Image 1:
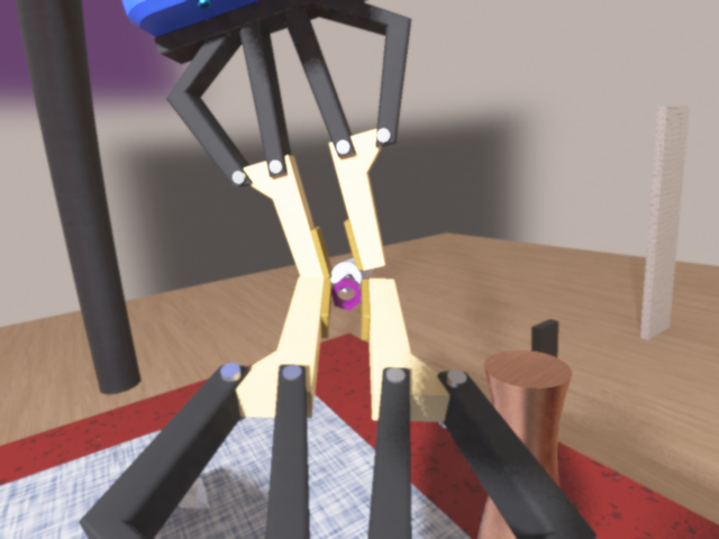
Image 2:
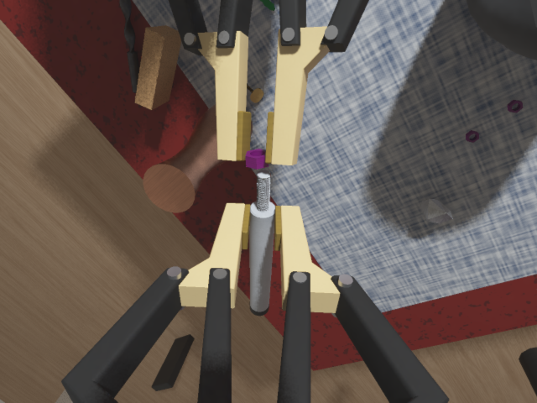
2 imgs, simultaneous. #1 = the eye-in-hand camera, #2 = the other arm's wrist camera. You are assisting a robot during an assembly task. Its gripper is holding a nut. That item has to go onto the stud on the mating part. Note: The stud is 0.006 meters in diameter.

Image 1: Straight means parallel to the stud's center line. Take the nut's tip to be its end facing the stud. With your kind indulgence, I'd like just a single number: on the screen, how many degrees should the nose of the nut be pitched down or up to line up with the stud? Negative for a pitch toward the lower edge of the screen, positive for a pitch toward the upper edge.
-10°
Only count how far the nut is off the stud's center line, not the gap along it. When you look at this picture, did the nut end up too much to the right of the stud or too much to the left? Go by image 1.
right
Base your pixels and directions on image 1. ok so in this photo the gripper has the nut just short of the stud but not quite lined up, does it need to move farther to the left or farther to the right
farther to the left
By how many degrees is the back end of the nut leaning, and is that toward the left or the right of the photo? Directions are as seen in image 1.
8°, toward the right.
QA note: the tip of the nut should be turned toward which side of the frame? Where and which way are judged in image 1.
Right
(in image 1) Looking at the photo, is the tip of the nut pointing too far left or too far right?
It's pointing too far left.
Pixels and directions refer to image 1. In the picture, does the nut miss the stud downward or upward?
It misses downward in the picture.
